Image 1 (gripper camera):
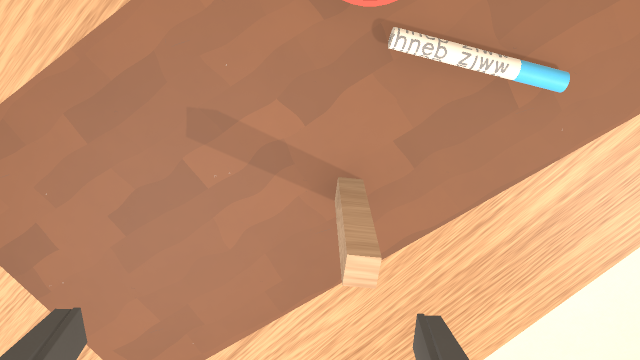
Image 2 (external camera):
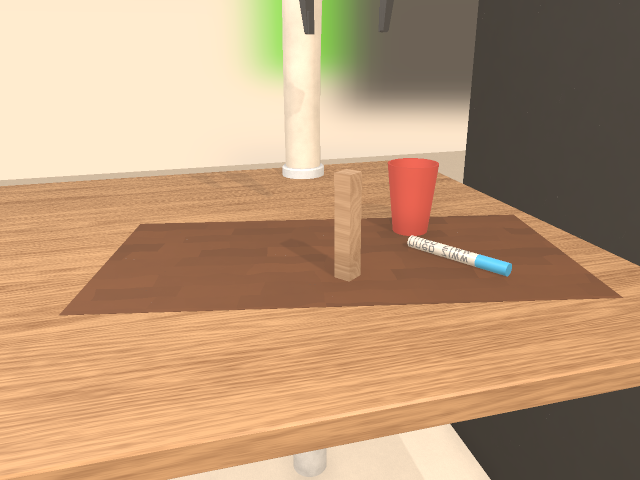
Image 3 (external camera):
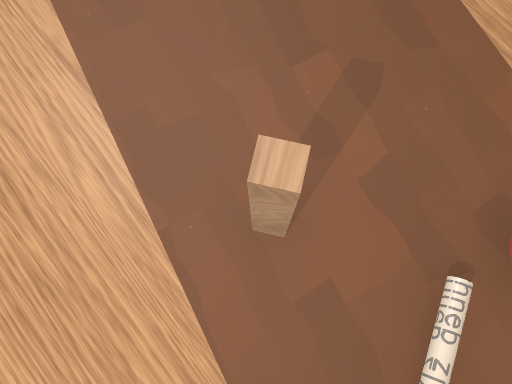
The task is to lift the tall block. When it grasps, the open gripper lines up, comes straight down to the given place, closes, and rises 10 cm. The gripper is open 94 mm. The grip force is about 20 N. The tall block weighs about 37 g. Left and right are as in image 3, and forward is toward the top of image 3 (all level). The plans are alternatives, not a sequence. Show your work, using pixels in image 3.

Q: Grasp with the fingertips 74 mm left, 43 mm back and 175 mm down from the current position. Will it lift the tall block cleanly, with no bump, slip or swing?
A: Open fingertips: (281, 289) and (305, 103)
Their height above the table: 96 mm
Way in: clear.
The fingers overlap it by 30 mm from their tips.
Width at the pads: 22 mm
Once gripped, the pads press on it head-on.
Weight: about 37 g
Center of mass: (274, 198), 9 mm horizontally from the middle of where it's gripped
The pads can hold that.
Answer: Yes.

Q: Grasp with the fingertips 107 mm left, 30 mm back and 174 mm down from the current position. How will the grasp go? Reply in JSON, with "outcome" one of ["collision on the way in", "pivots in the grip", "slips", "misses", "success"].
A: Open fingertips: (210, 260) and (241, 80)
Their height above the table: 97 mm
Way in: clear.
Between the pads: nothing. They close 7 mm to the side of it.
Answer: {"outcome": "misses"}

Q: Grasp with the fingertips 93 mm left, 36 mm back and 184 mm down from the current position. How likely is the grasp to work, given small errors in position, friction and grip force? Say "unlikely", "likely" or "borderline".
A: Open fingertips: (239, 275) and (266, 100)
Their height above the table: 87 mm
Way in: clear.
The fingers overlap it by 39 mm from their tips.
Width at the pads: 21 mm
Once gripped, the pads press on it head-on.
Weight: about 37 g
Center of mass: (274, 198), 10 mm horizontally from the middle of where it's gripped
The pads can hold that.
Answer: likely

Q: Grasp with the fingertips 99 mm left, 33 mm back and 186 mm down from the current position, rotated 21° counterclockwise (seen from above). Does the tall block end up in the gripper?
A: Open fingertips: (225, 98) and (263, 269)
Their height above the table: 85 mm
Way in: clear.
The fingers overlap it by 41 mm from their tips.
They only catch its edge, so the first finger pushes it aside.
Answer: No

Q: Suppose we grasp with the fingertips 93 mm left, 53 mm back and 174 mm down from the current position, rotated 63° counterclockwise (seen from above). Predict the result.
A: Open fingertips: (177, 158) and (337, 268)
Their height above the table: 97 mm
Way in: clear.
The fingers overlap it by 30 mm from their tips.
They only catch its edge, so the first finger pushes it aside.
Answer: A finger catches its edge, and pushes it aside.
